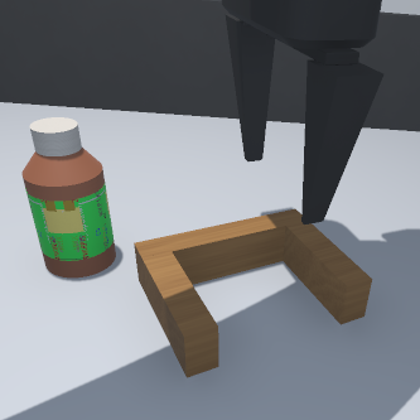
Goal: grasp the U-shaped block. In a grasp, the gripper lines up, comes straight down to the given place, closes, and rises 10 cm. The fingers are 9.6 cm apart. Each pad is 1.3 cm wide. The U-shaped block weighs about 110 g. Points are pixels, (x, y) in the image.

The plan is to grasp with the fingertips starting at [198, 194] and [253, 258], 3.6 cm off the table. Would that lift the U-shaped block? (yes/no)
no
